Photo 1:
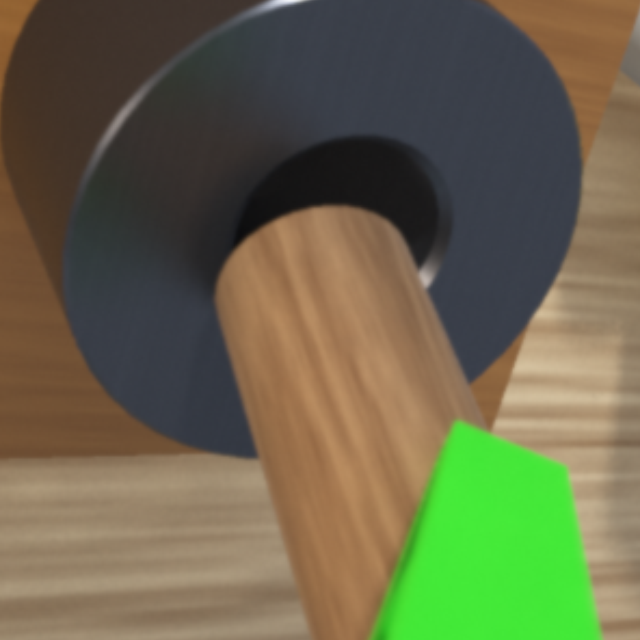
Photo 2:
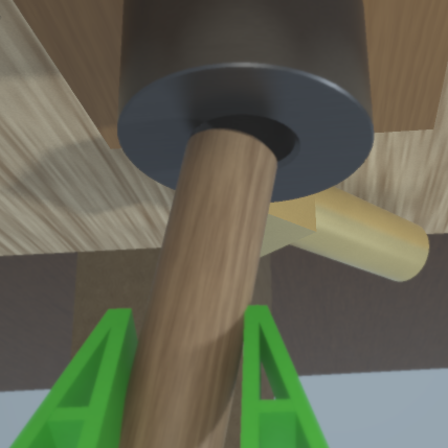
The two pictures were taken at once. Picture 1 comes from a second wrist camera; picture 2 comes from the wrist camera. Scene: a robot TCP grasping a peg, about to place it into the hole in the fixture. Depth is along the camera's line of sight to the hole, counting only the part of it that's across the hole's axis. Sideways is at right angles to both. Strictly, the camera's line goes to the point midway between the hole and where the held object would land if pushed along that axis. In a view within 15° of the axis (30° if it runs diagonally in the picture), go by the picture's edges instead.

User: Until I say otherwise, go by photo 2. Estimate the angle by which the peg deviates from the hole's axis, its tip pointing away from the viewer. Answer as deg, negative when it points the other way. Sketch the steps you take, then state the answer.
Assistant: If it were straight, the peg would be seen about 59° from end-on
It's seen about 59° from end-on
Its tail end leans 59 - 59 = 0°
Answer: 0
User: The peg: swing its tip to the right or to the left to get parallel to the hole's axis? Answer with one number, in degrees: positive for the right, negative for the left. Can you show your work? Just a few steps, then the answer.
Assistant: Tip at (233, 151)
50 mm back along its center line: (182, 385)
If it were straight, that would be at (235, 390)
The difference has a component of 52.9 px to the left
At about 5.55 px/mm, that's 52.9 / 5.55 = 9.5 mm
Its tail end leans asin(9.5 / 50) = 11° that way, so its tip points to the right
Answer: -11
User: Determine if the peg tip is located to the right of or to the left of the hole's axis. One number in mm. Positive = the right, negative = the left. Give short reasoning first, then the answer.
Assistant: Tip at (233, 151), hole at (245, 146)
Gap along the axis ≈ 3.5 mm
Pushed straight in, it lands at (233, 136)
Its miss has a component of 11.7 px to the left
Scale that way ≈ 4.78 px/mm
Offset = 11.7 / 4.78 = 2.4 mm
Answer: -2.4
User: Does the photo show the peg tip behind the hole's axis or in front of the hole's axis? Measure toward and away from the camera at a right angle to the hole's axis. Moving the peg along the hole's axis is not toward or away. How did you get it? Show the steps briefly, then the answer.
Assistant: Photo 2: tip at (233, 151), hole at (245, 146)
Photo 1: tip at (311, 274), hole at (343, 242)
Let g be the gap along the axis, d the offset away from photo 2's camera, and s the offset to the right in photo 2
s ≈ -2.4 mm
In photo 2 it looks 1.0 mm out along the axis: 0.85 g + 0.52 d + 0.01 s = 1.0
In photo 1 it looks -4.2 mm across the axis (right is positive): 0.57 d + 0.82 s = -4.2
Solving: g = 3.6 mm, d = -3.9 mm
Answer: in front
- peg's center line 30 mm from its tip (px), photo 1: (396, 507)
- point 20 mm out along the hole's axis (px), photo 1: (420, 348)
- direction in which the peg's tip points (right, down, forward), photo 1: [-0.40, -0.57, 0.72]
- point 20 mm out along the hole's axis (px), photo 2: (246, 232)
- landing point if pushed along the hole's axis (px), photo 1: (299, 256)
